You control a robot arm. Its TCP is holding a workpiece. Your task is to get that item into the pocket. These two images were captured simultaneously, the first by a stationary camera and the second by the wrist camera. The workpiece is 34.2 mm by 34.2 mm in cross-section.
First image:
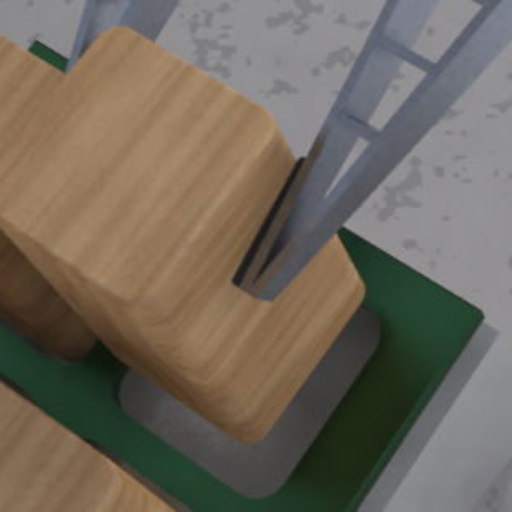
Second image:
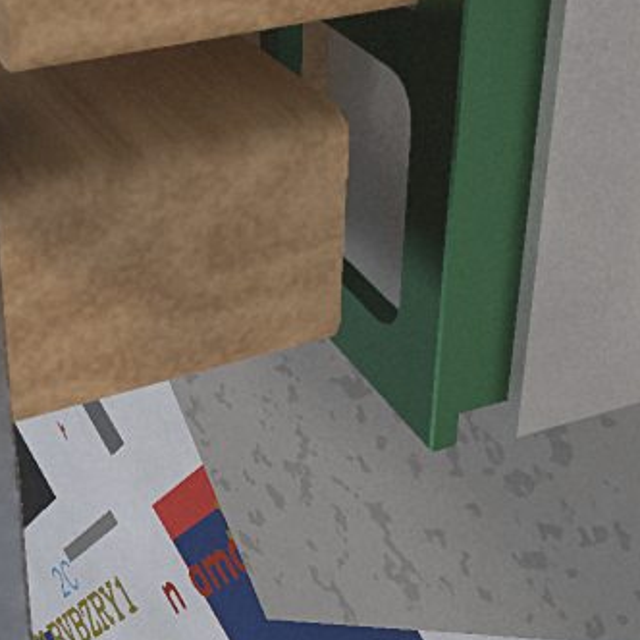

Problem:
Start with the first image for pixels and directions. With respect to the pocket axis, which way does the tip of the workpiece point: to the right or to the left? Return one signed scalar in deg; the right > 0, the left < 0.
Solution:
-1

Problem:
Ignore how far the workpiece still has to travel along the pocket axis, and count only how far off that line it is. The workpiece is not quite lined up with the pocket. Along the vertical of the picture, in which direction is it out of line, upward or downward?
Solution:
Upward

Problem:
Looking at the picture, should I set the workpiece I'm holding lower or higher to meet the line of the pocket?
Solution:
lower

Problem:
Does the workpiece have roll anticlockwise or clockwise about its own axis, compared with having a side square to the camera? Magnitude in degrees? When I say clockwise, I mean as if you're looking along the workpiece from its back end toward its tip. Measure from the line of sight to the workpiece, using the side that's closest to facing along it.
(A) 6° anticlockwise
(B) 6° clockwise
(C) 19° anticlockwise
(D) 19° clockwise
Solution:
C

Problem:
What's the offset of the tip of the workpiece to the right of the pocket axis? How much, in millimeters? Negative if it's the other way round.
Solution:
2

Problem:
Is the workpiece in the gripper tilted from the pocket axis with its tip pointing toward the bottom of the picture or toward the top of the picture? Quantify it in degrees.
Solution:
2° down

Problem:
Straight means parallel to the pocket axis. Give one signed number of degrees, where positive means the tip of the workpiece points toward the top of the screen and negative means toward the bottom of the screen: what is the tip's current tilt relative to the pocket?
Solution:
-2
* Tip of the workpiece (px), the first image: [238, 317]
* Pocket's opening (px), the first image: [245, 358]
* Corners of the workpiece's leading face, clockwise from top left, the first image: [223, 192], [373, 286], [253, 453], [103, 348]
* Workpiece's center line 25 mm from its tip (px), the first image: [197, 261]
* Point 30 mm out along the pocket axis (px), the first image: [194, 302]
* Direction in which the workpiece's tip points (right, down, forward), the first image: [0.18, 0.54, 0.83]
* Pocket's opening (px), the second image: [336, 159]
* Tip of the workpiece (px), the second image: [282, 178]
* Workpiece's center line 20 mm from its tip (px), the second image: [149, 208]
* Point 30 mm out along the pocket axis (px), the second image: [140, 199]
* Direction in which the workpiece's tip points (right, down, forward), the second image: [0.92, -0.20, 0.34]
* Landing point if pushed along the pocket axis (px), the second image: [349, 164]
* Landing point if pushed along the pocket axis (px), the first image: [254, 337]
